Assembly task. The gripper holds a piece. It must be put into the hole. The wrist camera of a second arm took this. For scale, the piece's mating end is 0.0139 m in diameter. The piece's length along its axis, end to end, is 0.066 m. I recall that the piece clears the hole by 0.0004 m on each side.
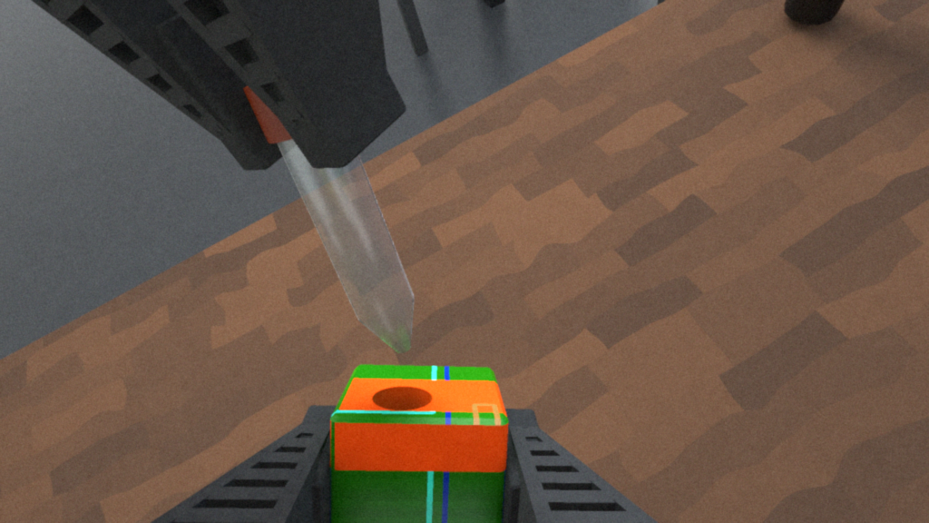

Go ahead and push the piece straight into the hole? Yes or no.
No. Tilt the piece's back end 20 deg right and 18 deg away from the camera, pivoting on its leading end. Then slide it straight in.
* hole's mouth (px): x=402, y=397
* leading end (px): x=403, y=348
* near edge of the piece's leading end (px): x=404, y=352
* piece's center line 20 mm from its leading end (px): x=374, y=279
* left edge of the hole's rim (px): x=372, y=397
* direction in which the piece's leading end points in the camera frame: [0.28, 0.86, 0.44]
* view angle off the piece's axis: 57 deg
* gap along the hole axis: 12.5 mm
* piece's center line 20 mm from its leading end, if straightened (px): x=405, y=267
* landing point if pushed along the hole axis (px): x=402, y=397
